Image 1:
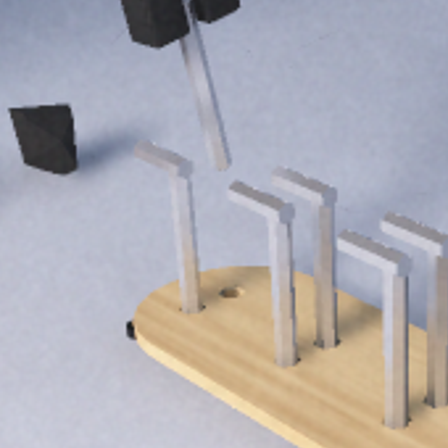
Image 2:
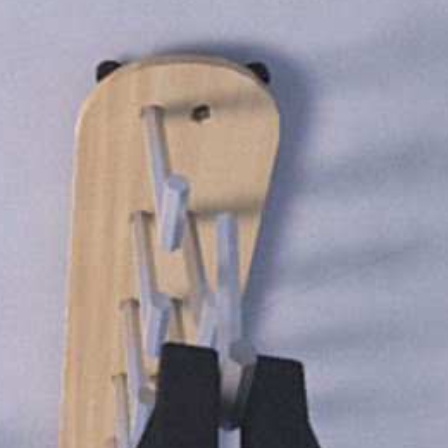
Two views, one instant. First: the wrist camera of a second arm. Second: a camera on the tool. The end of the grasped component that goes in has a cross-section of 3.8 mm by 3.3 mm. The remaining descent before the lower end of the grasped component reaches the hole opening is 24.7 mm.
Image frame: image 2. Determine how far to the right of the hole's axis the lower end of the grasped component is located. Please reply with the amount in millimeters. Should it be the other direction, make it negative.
0

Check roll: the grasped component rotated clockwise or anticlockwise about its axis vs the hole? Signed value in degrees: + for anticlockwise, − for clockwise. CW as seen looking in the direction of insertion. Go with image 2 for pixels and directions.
0.0

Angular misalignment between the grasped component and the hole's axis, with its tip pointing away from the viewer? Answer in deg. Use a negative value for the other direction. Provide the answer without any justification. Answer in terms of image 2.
4.8

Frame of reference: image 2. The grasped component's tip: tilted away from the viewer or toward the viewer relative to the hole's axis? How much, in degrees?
4.8 deg away

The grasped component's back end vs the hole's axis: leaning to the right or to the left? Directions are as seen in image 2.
Left

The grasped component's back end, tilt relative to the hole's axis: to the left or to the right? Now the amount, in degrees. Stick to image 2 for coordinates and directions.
8.6 deg left
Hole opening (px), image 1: (231,292)
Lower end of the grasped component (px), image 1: (222,166)
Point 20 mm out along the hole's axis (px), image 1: (224,191)
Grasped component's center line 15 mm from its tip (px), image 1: (202,88)
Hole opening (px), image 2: (202,114)
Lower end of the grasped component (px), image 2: (226,219)
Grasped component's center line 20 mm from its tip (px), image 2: (228,327)
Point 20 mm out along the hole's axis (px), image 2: (221,197)
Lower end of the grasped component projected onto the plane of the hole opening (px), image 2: (202,114)
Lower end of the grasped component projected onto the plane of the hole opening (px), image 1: (231,292)

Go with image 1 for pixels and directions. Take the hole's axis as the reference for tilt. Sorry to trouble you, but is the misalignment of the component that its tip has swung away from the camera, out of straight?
Yes

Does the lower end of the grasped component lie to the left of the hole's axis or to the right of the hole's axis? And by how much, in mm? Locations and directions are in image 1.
0 mm
